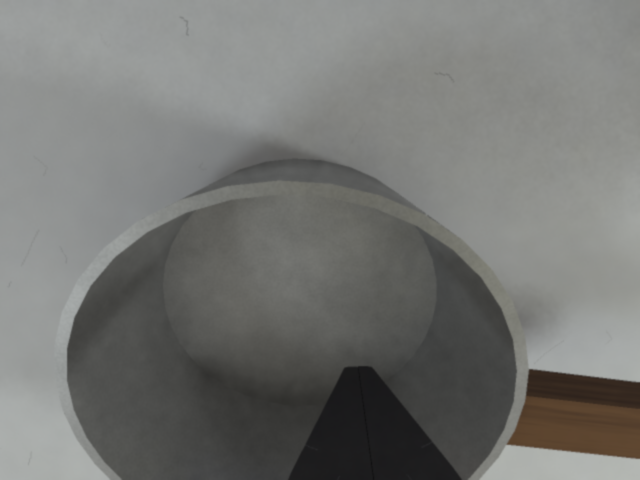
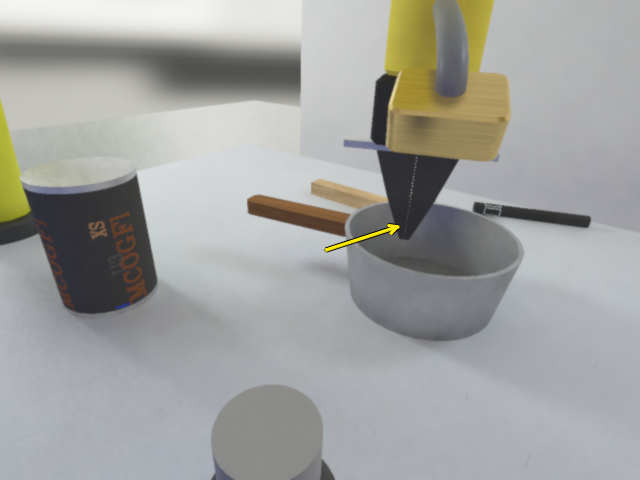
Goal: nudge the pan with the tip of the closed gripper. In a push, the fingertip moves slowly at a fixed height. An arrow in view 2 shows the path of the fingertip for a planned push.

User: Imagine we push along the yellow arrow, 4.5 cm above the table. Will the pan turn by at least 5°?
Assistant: Yes
